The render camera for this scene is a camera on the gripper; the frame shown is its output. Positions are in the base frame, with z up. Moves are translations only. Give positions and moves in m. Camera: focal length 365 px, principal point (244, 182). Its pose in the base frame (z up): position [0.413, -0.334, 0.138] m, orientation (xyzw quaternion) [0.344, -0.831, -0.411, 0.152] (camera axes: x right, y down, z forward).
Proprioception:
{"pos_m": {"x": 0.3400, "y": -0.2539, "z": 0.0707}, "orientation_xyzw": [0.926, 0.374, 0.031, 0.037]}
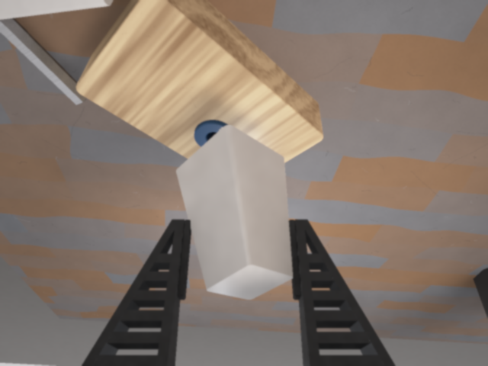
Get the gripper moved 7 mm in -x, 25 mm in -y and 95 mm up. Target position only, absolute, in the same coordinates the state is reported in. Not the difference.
{"x": 0.3330, "y": -0.2789, "z": 0.1657}

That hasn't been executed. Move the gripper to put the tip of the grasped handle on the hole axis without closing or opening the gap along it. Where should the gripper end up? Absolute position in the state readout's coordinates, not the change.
{"x": 0.3388, "y": -0.2448, "z": 0.0707}
